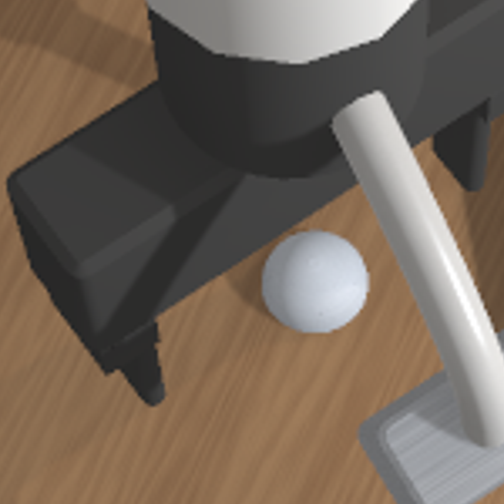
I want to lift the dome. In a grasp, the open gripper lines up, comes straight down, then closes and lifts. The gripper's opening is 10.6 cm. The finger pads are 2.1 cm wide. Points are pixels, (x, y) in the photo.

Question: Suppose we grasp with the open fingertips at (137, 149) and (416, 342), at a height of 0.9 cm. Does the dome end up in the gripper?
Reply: No.
